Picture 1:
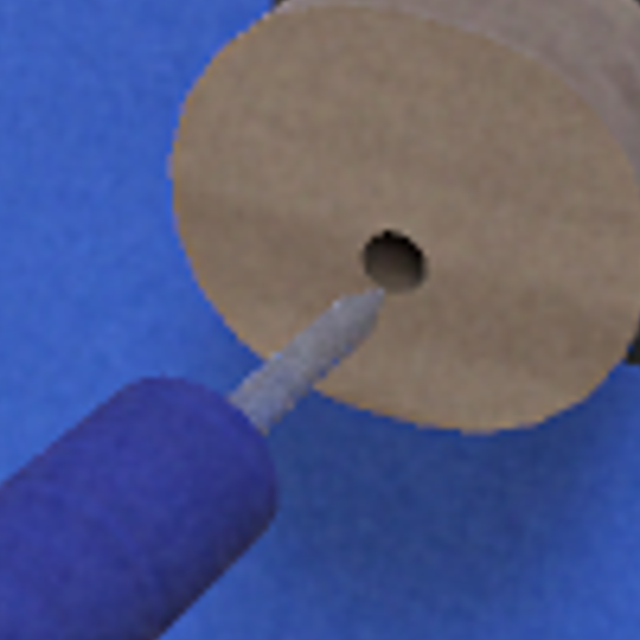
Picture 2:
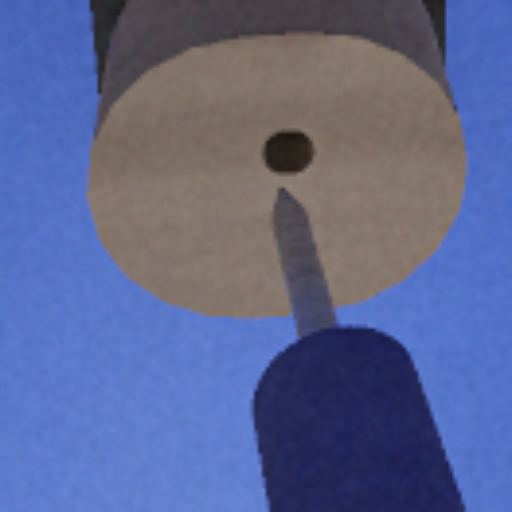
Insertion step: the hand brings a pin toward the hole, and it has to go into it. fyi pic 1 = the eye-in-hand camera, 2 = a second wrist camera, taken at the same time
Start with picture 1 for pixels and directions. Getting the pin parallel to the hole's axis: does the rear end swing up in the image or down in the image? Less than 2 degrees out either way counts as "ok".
ok
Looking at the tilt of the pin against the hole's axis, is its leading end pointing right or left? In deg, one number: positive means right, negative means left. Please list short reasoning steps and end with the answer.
Leading end at (382,292)
30 mm back along its center line: (112,534)
If it were straight, that would be at (179,533)
The difference has a component of 70.1 px left
At about 20.88 px/mm, that's 70.1 / 20.88 = 3.4 mm
Its rear end leans asin(3.4 / 30) = 7° that way, so its leading end points right
Answer: 7
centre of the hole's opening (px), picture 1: (394,263)
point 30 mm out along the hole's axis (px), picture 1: (202,488)
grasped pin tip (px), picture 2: (281,189)
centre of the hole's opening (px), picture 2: (288,152)
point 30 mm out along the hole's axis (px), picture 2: (308,448)
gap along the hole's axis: 4.5 mm
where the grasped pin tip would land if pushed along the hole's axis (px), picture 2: (279,155)
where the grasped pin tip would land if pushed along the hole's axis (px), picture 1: (406,264)
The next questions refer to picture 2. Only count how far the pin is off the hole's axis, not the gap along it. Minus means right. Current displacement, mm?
0.7 mm
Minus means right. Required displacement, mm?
-0.7 mm
